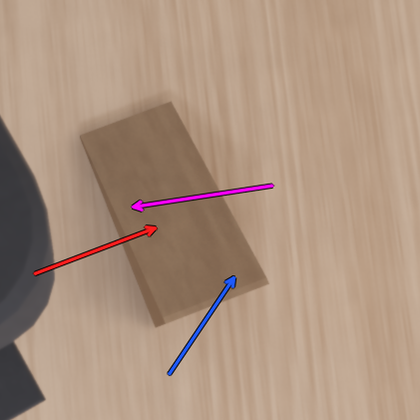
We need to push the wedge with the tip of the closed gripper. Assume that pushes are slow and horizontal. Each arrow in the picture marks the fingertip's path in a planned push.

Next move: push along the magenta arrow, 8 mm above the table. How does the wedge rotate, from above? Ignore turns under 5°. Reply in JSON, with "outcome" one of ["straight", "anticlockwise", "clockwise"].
{"outcome": "anticlockwise"}
